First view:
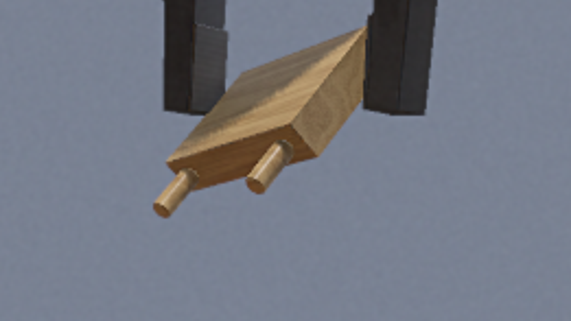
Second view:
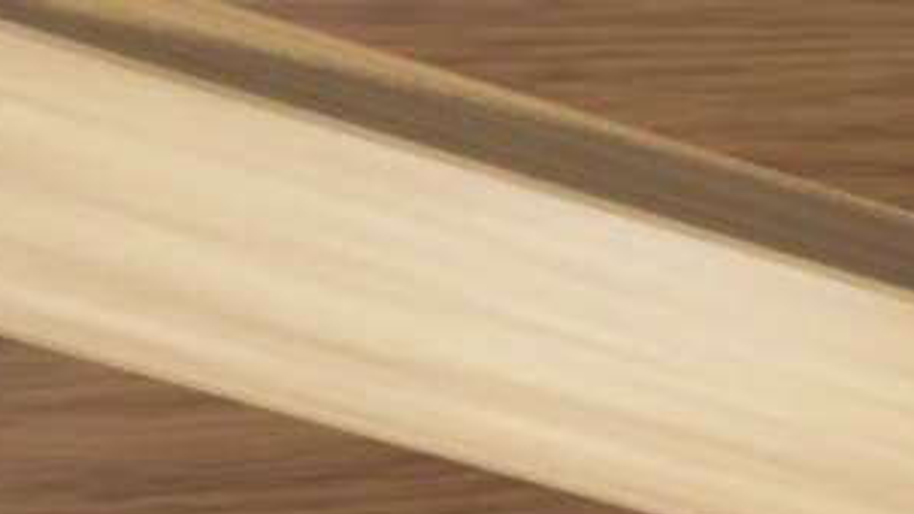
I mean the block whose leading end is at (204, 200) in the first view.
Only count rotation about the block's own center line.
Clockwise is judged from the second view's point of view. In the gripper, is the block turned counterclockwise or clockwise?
Clockwise
